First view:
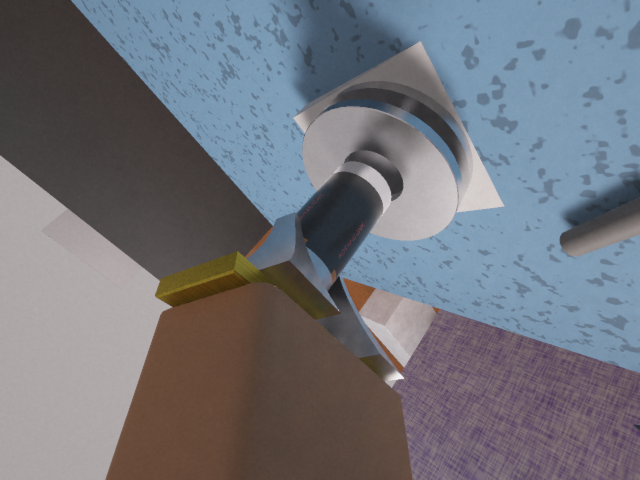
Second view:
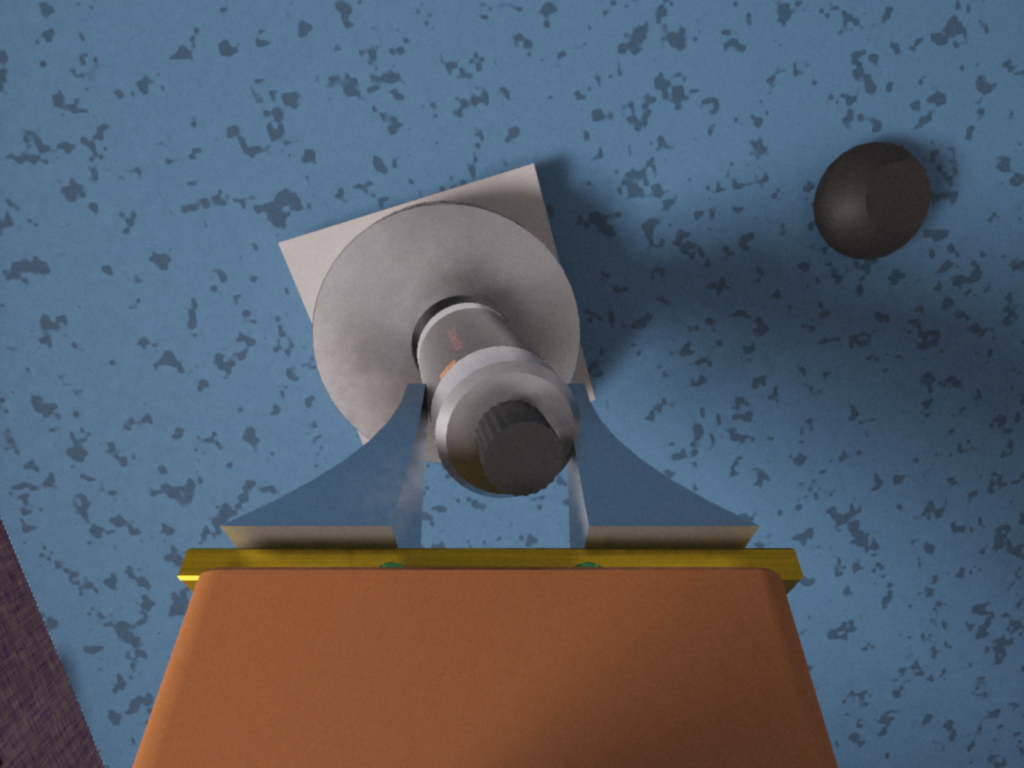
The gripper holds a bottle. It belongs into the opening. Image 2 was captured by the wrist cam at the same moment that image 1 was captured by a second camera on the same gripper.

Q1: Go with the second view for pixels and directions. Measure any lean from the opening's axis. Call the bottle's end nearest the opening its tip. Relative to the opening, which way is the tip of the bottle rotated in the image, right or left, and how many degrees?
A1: Left, 5 degrees
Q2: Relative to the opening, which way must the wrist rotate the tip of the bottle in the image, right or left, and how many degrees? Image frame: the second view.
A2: Right, 5 degrees
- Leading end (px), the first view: (364, 186)
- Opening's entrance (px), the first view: (372, 177)
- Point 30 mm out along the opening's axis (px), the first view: (344, 218)
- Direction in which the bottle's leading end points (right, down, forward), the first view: [0.55, -0.67, 0.50]
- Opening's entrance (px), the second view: (463, 346)
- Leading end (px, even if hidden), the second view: (467, 351)
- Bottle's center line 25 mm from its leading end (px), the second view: (479, 374)
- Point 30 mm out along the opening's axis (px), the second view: (468, 373)
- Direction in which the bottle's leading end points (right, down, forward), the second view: [-0.20, -0.31, 0.93]
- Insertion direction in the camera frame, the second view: [-0.12, -0.32, 0.94]
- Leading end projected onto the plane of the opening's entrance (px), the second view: (466, 344)
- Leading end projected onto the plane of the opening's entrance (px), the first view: (371, 176)
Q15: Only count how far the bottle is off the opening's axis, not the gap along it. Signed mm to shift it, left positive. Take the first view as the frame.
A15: -1.0 mm
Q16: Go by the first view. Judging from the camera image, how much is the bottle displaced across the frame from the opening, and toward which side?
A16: 1.0 mm toward the left
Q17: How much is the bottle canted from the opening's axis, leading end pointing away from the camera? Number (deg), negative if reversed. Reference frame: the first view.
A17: 3
